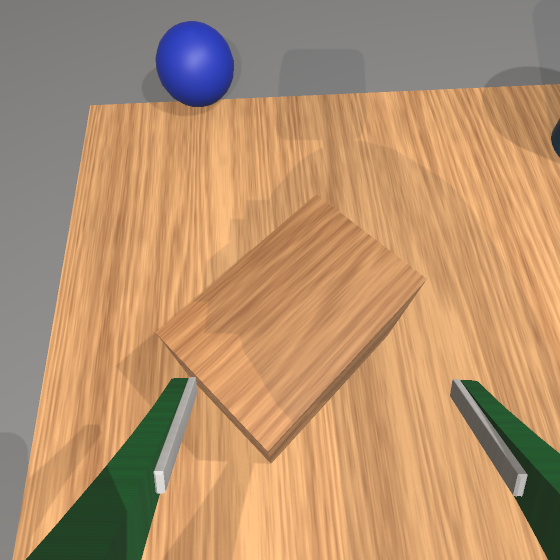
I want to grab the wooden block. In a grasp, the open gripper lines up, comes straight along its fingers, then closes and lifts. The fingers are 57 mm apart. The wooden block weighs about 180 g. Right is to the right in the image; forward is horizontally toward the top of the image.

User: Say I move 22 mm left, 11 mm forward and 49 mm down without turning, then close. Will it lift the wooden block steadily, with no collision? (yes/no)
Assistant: no
